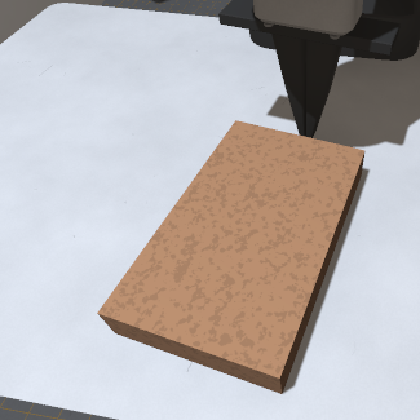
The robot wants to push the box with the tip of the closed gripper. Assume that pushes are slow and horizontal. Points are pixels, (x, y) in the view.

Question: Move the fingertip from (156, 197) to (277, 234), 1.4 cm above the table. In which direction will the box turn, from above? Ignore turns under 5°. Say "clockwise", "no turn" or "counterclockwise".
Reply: no turn

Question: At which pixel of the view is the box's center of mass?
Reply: (254, 231)

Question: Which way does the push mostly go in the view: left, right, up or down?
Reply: right
